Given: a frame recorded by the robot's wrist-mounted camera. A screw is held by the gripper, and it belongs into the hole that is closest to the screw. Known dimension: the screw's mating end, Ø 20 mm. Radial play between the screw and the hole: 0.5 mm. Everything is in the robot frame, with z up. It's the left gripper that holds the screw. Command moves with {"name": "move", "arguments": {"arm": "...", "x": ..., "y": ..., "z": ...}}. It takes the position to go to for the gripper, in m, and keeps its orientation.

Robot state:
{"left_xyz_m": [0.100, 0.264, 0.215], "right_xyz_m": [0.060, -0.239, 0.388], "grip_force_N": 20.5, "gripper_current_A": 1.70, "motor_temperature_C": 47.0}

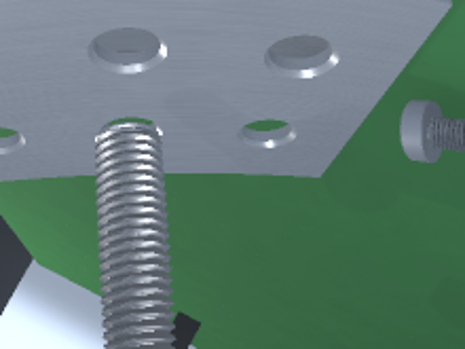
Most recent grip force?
20.5 N
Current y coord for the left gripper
0.264 m
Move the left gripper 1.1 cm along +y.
{"name": "move", "arguments": {"arm": "left", "x": 0.100, "y": 0.275, "z": 0.215}}
